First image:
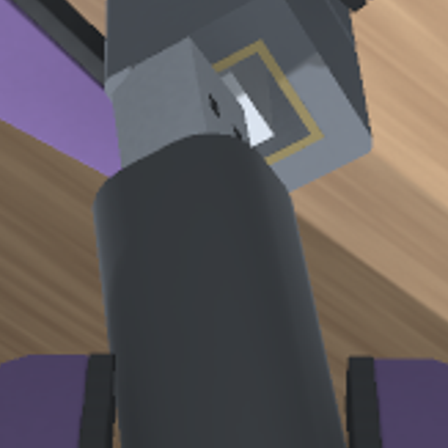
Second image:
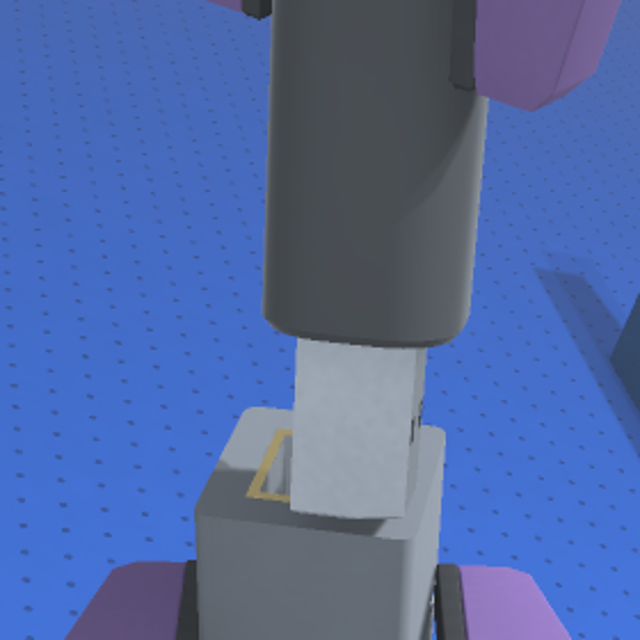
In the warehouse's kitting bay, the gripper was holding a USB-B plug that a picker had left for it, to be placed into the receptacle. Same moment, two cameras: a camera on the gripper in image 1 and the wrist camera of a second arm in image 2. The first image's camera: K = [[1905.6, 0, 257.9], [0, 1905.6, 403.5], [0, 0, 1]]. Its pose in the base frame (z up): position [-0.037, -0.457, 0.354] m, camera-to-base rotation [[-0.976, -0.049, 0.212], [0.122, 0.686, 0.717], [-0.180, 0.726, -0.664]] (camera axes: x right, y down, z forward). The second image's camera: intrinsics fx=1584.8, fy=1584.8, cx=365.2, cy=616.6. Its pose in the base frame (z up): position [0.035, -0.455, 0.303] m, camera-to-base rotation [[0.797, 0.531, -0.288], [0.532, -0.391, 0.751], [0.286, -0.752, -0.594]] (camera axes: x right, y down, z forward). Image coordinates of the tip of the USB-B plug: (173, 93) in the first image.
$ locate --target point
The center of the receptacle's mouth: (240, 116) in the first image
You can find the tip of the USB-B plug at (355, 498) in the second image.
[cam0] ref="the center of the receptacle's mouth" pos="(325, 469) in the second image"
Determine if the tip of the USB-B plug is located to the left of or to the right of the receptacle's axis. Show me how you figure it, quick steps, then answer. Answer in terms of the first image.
Tip at (173, 93), receptacle at (240, 116)
Gap along the axis ≈ 0.8 mm
Pushed straight in, it lands at (173, 87)
Its miss has a component of 65.6 px left
Scale that way ≈ 13.49 px/mm
Offset = 65.6 / 13.49 = 4.9 mm
=> Left
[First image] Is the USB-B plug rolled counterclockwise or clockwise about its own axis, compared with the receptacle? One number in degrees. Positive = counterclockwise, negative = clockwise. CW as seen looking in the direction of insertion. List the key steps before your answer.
Across its tip, its midline runs from (131, 115) to (216, 70)
Matched to the receptacle, that would run from (131, 115) to (216, 70)
So it's rolled about 0°
=> 0
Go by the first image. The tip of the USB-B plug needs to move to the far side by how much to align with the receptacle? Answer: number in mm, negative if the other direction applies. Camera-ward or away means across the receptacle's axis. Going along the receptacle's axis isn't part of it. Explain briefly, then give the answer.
The first image: tip at (173, 93), receptacle at (240, 116)
The second image: tip at (355, 498), receptacle at (325, 469)
Let g be the gap along the axis, d the offset away from the first image's camera, and s the offset to the right in the first image
s ≈ -4.9 mm
In the first image it looks -2.1 mm out along the axis: 0.52 g + 0.85 d + 0.03 s = -2.1
In the second image it looks -1.9 mm out along the axis: 0.87 g + 0.39 d + 0.31 s = -1.9
Solving: g = 0.8 mm, d = -2.8 mm
=> 2.8
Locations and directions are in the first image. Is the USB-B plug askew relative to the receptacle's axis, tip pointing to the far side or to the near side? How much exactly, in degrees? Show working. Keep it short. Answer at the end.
If it were straight, the USB-B plug would be seen about 31° from end-on
It's seen about 40° from end-on
Its back end leans 40 - 31 = 9° to the far side, so its tip points to the near side
=> 9 degrees to the near side
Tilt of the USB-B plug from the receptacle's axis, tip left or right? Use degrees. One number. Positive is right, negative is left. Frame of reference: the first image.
-5
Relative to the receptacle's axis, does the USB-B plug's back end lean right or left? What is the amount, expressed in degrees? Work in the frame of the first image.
5 degrees right
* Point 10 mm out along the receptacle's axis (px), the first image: (246, 191)
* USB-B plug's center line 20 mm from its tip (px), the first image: (206, 286)
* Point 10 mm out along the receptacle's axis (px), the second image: (327, 337)
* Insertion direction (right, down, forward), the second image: [-0.03, 0.81, 0.58]
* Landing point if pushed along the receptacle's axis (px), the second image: (355, 508)
